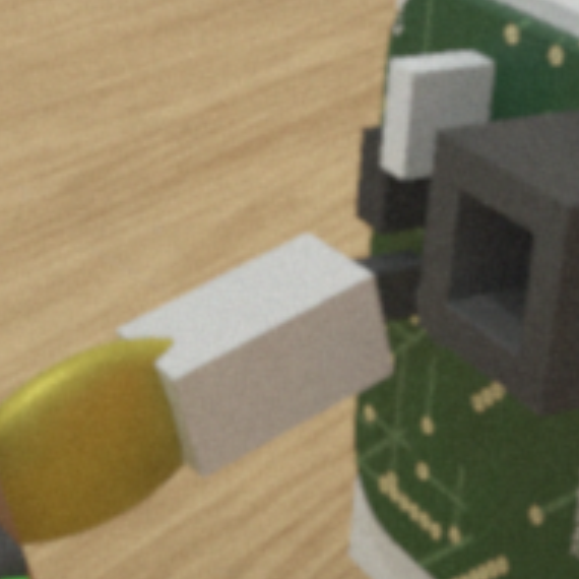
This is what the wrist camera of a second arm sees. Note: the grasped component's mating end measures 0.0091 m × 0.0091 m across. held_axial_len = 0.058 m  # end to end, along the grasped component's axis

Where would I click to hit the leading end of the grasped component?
[351, 301]
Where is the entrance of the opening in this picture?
[487, 269]
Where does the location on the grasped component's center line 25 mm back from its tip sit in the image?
[68, 451]
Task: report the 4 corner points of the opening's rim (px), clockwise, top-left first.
[456, 187], [533, 234], [518, 354], [444, 302]
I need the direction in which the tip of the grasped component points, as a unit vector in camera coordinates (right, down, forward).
[0.83, -0.41, 0.38]
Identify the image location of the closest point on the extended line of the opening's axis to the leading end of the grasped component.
[359, 293]
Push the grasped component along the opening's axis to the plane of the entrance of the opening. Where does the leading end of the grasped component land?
[478, 277]
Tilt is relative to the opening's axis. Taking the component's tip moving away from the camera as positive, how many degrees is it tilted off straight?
-6°
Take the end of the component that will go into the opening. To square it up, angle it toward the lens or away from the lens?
Away from the lens
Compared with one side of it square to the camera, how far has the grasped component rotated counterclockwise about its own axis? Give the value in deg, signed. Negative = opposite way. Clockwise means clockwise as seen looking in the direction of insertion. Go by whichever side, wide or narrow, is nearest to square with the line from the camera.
-36
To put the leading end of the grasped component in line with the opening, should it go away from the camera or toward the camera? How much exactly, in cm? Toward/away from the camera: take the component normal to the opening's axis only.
toward, 0.14 cm
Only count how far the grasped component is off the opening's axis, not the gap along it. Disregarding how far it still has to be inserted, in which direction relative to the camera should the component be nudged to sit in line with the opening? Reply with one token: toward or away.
toward
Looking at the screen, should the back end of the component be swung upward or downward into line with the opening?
upward
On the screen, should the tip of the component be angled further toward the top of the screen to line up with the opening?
No
